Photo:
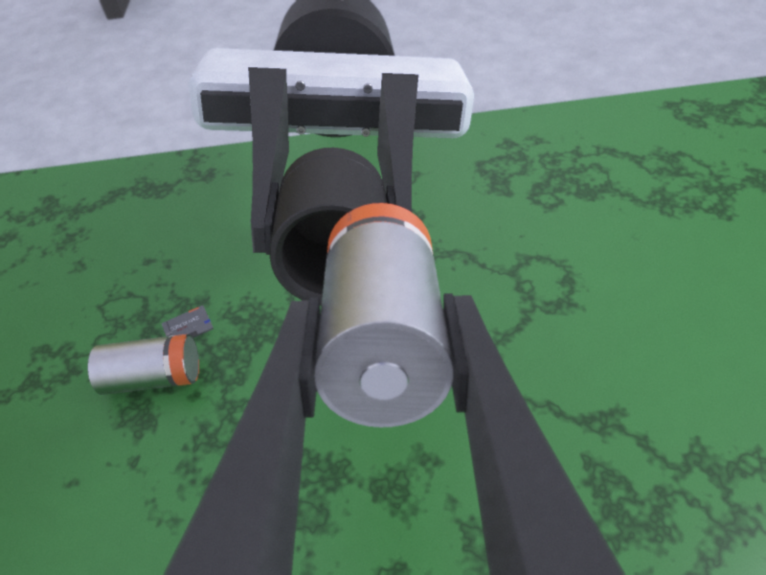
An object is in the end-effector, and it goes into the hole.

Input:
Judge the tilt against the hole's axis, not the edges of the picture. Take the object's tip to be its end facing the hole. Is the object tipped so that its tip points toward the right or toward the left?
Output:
Its tip points toward the right.
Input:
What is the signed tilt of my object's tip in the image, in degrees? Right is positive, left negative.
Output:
2°
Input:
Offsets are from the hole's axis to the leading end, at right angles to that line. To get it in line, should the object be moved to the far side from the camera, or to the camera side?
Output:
To the far side from the camera, 8.1 mm.
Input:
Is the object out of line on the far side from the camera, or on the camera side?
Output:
On the camera side, 8.1 mm.
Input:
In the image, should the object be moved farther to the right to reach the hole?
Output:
No
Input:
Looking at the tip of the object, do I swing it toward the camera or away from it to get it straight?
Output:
Toward
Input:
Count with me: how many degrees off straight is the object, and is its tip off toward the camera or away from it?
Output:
3 degrees, away from the camera.
